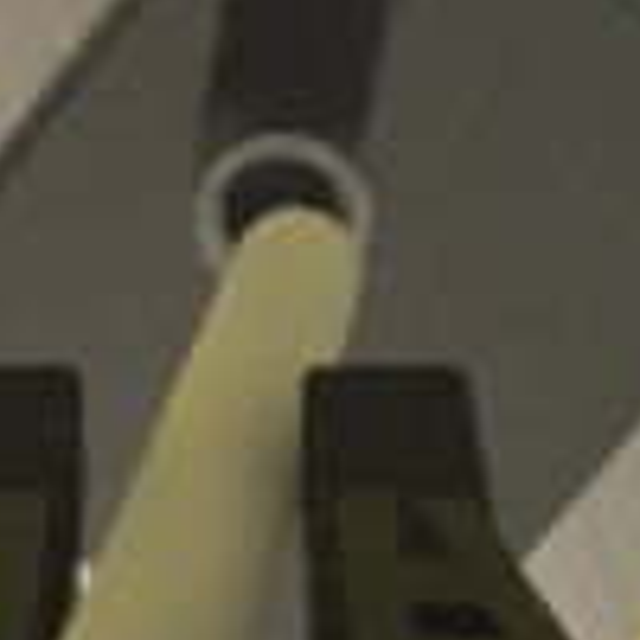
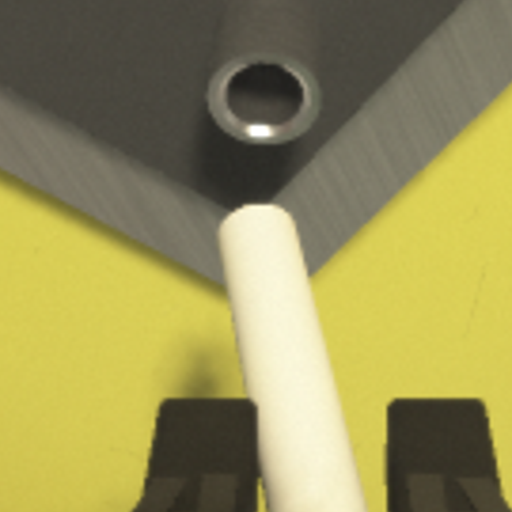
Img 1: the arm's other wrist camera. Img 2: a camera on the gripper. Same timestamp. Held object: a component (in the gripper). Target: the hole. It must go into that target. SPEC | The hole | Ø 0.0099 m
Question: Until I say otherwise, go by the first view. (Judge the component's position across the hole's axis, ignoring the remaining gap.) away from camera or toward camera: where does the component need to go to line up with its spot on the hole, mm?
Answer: away from camera, 3.8 mm

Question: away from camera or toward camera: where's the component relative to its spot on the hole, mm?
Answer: toward camera, 3.8 mm

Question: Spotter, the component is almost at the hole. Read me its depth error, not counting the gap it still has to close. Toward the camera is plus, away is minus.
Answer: +3.8 mm

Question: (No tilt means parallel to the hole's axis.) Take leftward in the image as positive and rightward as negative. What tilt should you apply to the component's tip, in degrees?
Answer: 10.5°

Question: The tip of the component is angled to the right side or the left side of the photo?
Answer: It is angled to the right side.

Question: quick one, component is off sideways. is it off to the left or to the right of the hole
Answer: to the right
